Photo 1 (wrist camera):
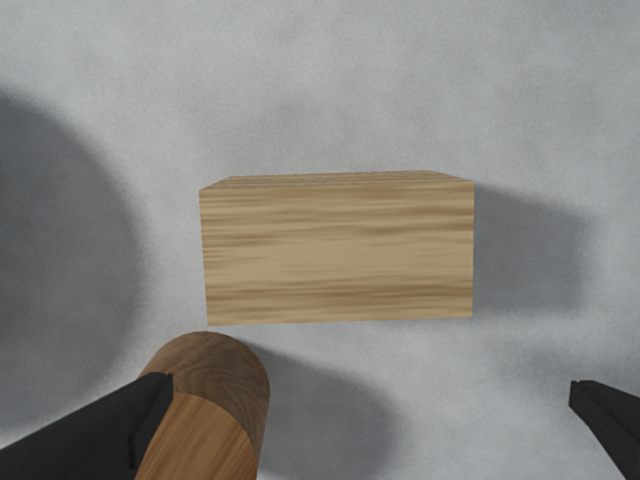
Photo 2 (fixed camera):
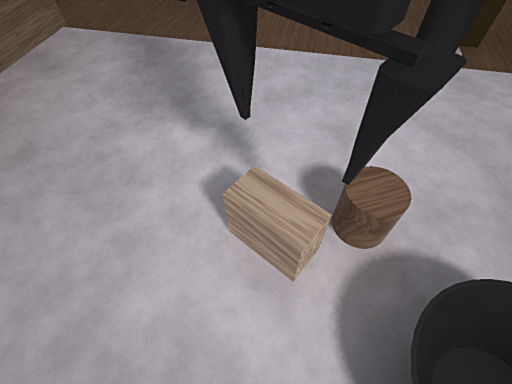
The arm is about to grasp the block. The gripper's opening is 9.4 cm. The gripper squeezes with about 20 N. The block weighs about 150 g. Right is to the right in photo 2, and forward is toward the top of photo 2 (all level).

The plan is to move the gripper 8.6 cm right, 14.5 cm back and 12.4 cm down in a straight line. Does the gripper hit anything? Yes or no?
Yes
